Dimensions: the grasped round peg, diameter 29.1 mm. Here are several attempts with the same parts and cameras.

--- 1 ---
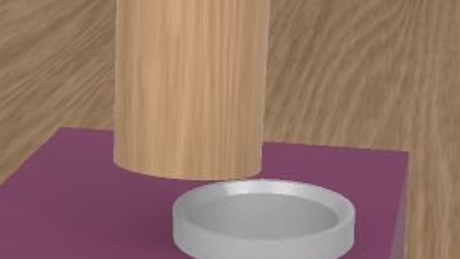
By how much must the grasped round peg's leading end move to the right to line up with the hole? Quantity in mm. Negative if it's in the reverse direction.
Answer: 15
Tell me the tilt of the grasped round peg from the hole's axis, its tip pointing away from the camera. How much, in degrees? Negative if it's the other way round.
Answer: -7
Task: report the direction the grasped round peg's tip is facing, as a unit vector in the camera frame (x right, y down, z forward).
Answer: [-0.10, 0.94, 0.34]

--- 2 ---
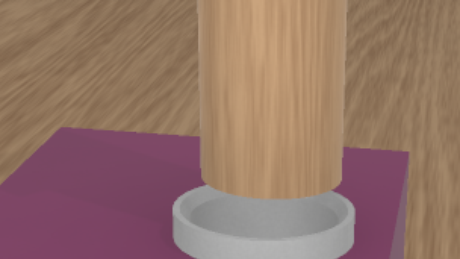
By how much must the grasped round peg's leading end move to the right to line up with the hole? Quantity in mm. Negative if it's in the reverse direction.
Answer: -1
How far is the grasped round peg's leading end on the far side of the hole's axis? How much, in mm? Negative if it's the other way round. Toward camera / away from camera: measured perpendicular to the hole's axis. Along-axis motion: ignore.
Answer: 8
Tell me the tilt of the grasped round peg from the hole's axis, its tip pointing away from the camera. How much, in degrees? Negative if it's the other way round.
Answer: 0
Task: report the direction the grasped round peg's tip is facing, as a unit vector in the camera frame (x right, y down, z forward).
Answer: [-0.06, 0.89, 0.45]

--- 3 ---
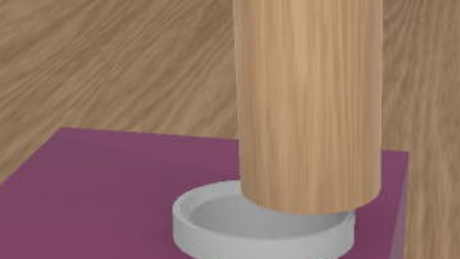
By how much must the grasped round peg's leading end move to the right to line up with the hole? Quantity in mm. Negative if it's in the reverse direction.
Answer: -9
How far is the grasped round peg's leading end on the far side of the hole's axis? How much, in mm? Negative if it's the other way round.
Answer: 8
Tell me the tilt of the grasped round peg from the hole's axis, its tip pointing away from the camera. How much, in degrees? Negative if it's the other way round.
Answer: 3
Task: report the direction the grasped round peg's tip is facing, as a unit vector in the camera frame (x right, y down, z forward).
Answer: [-0.03, 0.86, 0.51]

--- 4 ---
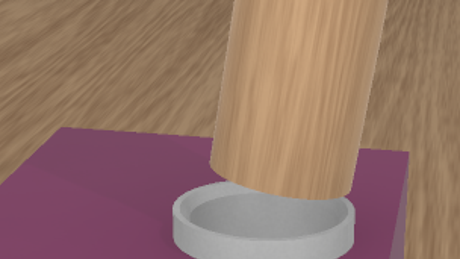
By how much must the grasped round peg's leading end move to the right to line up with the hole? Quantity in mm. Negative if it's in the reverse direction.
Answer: -3
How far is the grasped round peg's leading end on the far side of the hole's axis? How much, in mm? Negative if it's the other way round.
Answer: 3
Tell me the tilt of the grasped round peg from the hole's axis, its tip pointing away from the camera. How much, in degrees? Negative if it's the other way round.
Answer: -2
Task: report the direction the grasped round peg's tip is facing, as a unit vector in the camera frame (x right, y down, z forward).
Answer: [-0.21, 0.89, 0.40]

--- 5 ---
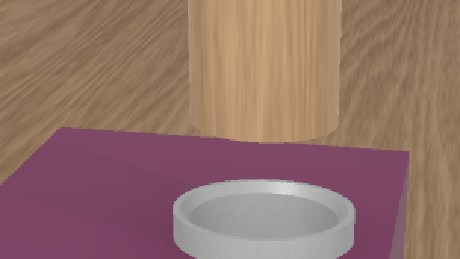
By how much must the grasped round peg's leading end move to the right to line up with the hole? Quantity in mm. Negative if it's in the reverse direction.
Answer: 0
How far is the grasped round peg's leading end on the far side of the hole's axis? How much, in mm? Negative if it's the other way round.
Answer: 0
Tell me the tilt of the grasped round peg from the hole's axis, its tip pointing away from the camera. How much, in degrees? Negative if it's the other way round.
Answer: 0
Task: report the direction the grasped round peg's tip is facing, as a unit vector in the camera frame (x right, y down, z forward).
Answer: [-0.06, 0.89, 0.45]

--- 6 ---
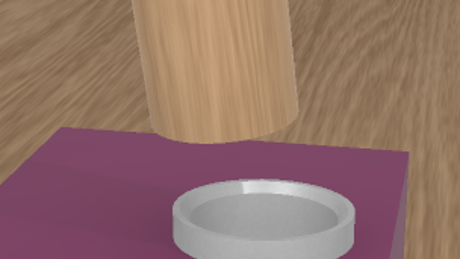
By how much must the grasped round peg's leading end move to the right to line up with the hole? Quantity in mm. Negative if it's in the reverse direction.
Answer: 8
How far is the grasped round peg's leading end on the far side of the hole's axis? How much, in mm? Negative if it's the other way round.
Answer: 1
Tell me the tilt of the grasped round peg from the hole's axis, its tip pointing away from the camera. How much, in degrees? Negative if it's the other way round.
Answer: 3
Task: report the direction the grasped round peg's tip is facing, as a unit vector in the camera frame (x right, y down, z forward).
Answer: [0.04, 0.85, 0.52]

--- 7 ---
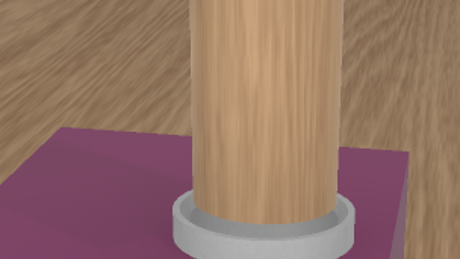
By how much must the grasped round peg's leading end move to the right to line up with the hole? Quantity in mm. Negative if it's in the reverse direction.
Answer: 0
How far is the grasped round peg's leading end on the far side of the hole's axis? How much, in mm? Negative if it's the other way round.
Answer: 0
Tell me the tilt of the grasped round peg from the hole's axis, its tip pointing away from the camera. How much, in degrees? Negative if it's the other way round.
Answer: 0
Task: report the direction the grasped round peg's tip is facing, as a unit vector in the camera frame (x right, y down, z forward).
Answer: [-0.07, 0.89, 0.45]

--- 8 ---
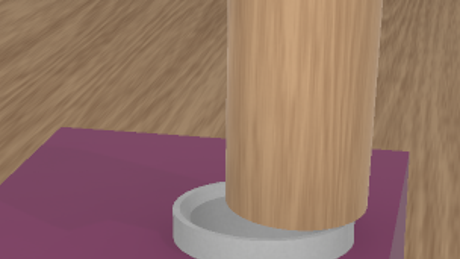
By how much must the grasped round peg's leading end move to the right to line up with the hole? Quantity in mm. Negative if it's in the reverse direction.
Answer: -7
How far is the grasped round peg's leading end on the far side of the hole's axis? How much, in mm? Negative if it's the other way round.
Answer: 1
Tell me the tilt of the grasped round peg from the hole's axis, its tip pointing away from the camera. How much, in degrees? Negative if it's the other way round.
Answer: 5
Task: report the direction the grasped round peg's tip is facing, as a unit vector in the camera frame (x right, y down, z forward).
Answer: [-0.09, 0.85, 0.52]
